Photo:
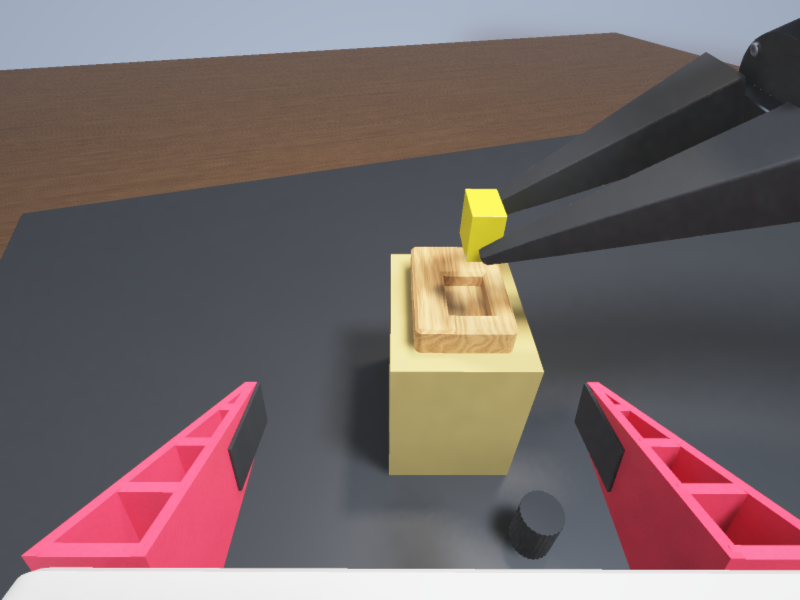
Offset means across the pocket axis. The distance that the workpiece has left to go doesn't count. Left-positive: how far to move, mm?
1.7 mm
